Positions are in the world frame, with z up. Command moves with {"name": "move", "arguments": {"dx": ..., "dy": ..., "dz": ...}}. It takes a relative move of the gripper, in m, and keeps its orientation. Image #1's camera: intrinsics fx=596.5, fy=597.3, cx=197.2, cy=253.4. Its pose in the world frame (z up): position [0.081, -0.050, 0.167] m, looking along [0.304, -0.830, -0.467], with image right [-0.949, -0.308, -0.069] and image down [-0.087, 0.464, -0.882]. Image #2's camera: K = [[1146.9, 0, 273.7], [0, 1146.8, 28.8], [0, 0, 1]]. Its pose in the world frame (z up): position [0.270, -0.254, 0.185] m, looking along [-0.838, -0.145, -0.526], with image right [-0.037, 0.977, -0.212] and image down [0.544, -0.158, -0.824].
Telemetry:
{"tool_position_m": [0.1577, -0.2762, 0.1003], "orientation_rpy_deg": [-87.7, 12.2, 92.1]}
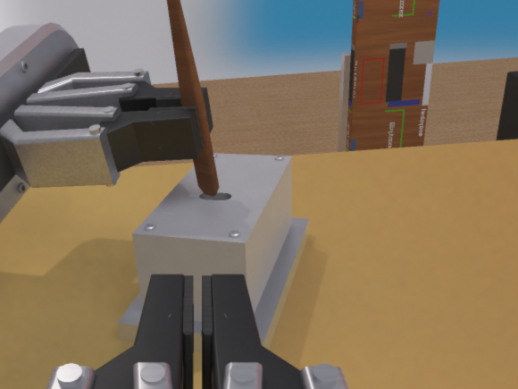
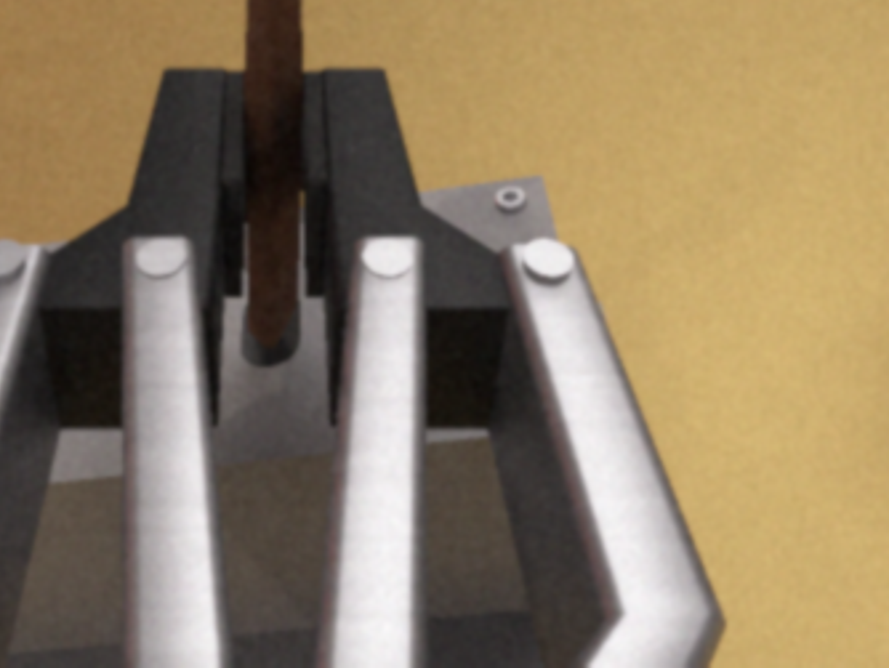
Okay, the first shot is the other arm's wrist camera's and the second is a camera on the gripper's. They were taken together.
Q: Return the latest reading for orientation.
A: [-87.7, 12.2, 92.1]
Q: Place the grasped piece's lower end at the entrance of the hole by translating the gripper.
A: {"name": "move", "arguments": {"dx": -0.0021, "dy": -0.0008, "dz": -0.0015}}
